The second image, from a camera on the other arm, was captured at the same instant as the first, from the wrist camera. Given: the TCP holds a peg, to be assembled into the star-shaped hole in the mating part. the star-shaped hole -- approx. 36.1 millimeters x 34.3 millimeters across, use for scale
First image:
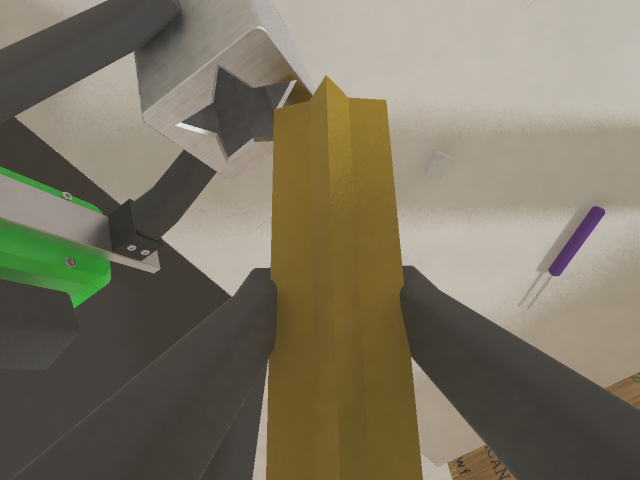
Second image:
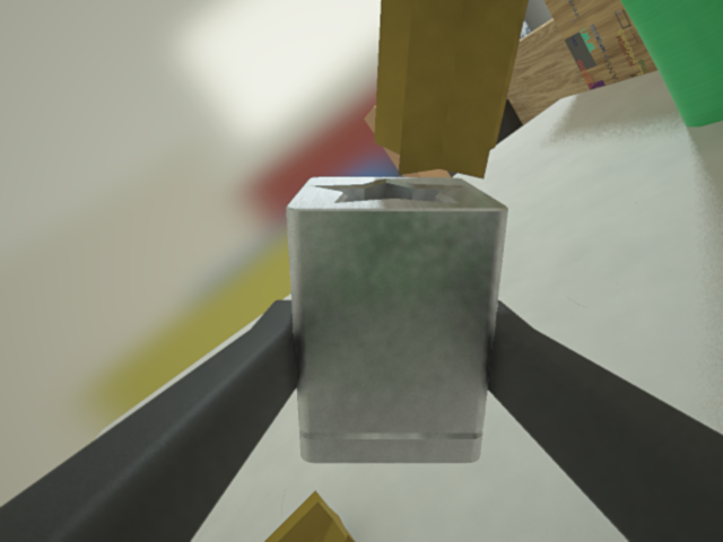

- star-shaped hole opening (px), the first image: (243, 117)
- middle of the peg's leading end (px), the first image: (330, 116)
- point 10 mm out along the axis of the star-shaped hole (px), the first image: (249, 140)
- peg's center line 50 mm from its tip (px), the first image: (336, 264)
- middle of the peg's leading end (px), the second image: (436, 153)
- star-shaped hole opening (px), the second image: (390, 189)
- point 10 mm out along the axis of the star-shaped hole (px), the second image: (391, 145)
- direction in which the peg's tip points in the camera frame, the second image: [-0.02, 0.78, 0.62]
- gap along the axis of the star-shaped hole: 6.5 mm
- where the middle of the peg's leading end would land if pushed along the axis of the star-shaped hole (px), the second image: (434, 176)
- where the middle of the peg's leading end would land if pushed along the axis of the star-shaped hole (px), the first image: (324, 103)
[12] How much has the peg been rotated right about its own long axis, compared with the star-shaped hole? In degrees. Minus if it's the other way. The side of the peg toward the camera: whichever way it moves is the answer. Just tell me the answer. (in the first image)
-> 3
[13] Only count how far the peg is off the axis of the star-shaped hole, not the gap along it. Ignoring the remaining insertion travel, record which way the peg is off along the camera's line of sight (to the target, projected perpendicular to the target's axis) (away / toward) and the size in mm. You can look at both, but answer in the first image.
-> Away, 7.0 mm
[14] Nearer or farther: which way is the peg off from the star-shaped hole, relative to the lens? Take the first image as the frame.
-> Farther
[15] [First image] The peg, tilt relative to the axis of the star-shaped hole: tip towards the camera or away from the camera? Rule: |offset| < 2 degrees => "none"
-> towards
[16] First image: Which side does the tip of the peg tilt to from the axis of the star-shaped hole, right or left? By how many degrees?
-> right, 18 degrees
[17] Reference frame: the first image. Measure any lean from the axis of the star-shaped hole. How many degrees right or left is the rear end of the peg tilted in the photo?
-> 18° left.
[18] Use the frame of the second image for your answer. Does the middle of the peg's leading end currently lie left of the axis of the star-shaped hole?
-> no
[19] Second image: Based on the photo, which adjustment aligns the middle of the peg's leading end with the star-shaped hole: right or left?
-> left
